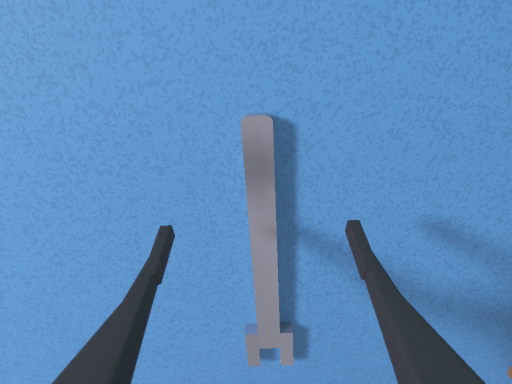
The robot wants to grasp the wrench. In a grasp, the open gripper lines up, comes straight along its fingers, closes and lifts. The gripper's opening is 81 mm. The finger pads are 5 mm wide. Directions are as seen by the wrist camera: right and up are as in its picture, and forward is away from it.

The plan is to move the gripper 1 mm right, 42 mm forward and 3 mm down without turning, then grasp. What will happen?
It's held firmly, and lifts cleanly.

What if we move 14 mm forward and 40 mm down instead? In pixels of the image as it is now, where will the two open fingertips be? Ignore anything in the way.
(181, 302) and (336, 298)

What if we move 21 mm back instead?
(158, 237) and (363, 232)
